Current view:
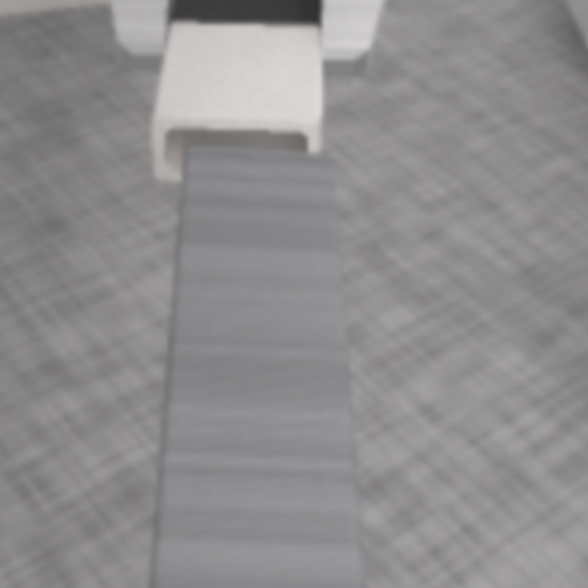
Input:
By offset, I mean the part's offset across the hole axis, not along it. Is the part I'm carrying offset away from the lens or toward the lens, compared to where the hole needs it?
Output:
It's offset toward the lens.
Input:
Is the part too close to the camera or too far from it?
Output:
Too close
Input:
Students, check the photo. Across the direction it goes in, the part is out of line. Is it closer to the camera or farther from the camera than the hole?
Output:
Closer
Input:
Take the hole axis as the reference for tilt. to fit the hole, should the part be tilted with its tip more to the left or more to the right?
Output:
right
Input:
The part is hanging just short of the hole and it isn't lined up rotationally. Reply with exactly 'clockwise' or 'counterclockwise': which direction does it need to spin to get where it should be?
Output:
counterclockwise
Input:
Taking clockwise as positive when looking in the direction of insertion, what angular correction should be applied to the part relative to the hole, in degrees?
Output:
-3.8°
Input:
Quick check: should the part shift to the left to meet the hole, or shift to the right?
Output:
It should shift to the left.
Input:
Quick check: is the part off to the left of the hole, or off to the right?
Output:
It's off to the right.
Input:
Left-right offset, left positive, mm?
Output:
-2.5 mm
